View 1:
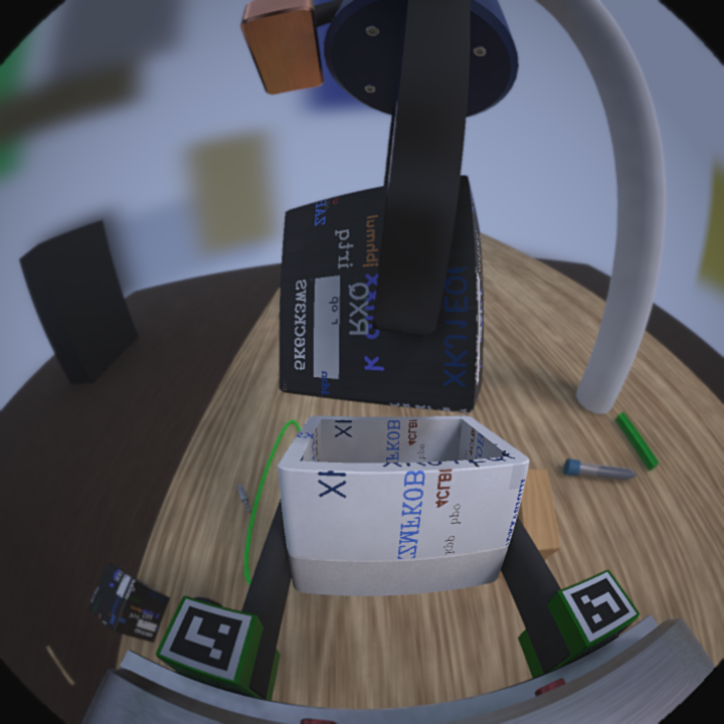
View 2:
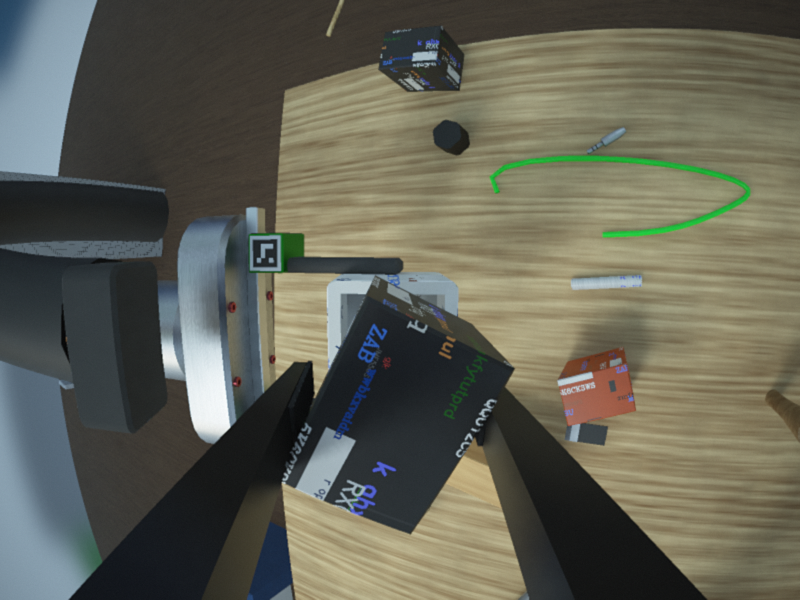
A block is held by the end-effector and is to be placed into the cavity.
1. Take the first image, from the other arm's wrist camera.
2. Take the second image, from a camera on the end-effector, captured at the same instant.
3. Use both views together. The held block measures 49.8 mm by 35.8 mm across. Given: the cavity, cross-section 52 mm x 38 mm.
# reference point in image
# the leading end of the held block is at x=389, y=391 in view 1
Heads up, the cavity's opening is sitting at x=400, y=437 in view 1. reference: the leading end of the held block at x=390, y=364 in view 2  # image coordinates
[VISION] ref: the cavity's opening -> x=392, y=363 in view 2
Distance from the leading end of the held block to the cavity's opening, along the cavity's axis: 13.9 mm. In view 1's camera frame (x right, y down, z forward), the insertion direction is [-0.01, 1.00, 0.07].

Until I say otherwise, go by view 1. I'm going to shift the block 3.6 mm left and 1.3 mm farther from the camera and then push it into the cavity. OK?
No. That move goes the wrong way. Turn the block 26.2° counterclockwise, as seen from its back end. Move the block 3.6 mm right and 1.3 mm farther from the camera. Then guide it straight in.

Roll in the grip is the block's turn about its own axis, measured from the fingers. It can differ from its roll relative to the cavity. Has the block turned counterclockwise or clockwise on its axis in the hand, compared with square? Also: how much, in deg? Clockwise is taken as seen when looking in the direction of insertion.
26.2° clockwise
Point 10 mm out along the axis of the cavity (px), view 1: x=401, y=404
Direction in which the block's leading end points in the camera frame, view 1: [-0.01, 1.00, 0.07]
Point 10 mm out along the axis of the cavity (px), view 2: x=392, y=371
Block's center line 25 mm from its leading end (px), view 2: x=390, y=390
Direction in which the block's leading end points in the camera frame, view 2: [-0.03, -0.14, 0.99]
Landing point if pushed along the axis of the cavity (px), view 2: x=389, y=353
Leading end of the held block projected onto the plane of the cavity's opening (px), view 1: x=387, y=438
